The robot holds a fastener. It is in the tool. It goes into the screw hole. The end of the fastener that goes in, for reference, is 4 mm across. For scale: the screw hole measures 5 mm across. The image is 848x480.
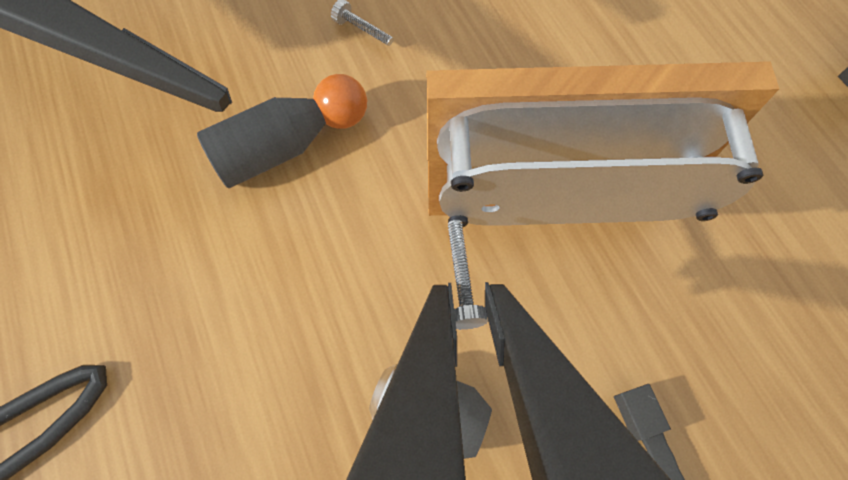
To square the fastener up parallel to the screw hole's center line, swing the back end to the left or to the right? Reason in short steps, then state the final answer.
Tip at (454, 223)
20 mm back along its center line: (464, 292)
If it were straight, that would be at (458, 294)
The difference has a component of 6.6 px to the right
At about 3.91 px/mm, that's 6.6 / 3.91 = 1.7 mm
Its back end leans asin(1.7 / 20) = 5° that way, so its tip points to the left
Answer: left
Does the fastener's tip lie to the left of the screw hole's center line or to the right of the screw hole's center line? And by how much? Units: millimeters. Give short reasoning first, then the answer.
Tip at (454, 223), screw hole at (490, 208)
Gap along the axis ≈ 5.2 mm
Pushed straight in, it lands at (453, 205)
Its miss has a component of 36.3 px to the left
Scale that way ≈ 3.63 px/mm
Offset = 36.3 / 3.63 = 10.0 mm
Answer: left, 10.0 mm
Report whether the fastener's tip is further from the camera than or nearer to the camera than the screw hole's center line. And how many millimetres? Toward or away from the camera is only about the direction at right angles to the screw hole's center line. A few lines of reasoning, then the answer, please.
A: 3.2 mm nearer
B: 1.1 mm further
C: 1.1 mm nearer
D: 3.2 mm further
Tip at (454, 223), screw hole at (490, 208)
Gap along the axis ≈ 5.2 mm
Pushed straight in, it lands at (453, 205)
Its miss has a component of 4.9 px nearer to the camera
Scale that way ≈ 1.52 px/mm
Offset = 4.9 / 1.52 = 3.2 mm
Answer: A
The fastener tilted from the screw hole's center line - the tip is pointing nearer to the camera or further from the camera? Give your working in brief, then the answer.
If it were straight, the fastener would be seen about 67° from end-on
It's seen about 63° from end-on
Its back end leans 67 - 63 = 4° nearer to the camera, so its tip points further from the camera
Answer: further
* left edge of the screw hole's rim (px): (481, 208)
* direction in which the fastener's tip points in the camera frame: [-0.11, -0.89, 0.44]
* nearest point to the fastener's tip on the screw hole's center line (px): (491, 225)
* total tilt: 6 deg
